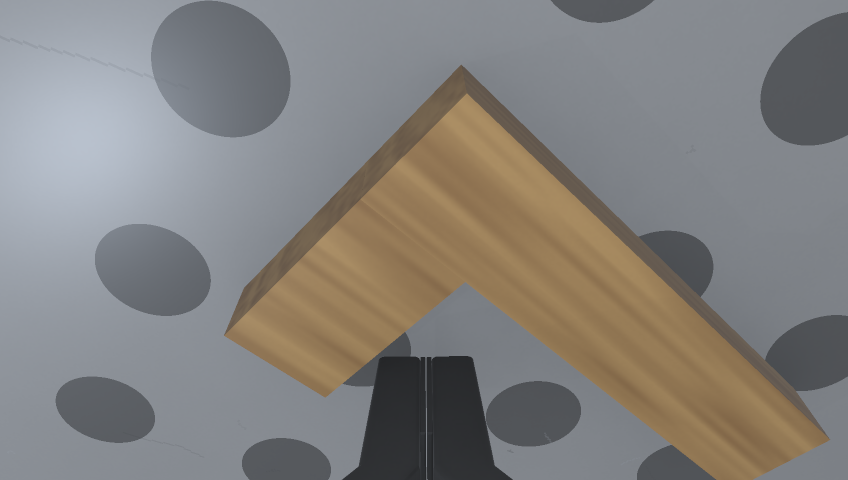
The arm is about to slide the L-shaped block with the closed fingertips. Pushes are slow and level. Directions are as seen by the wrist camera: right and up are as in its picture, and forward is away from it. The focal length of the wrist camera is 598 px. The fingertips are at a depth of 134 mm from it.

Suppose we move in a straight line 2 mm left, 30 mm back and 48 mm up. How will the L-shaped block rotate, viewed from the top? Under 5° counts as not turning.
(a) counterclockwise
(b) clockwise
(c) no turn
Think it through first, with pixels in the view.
The push goes from [426, 393] to [413, 162].
In the view, it goes mostly up.
The center of mass is at [547, 304]. Projected to the push's height, it's at [549, 311].
The push's line passes left of the center of mass.
Pushing up, left of the center of mass, turns it clockwise.
Answer: b
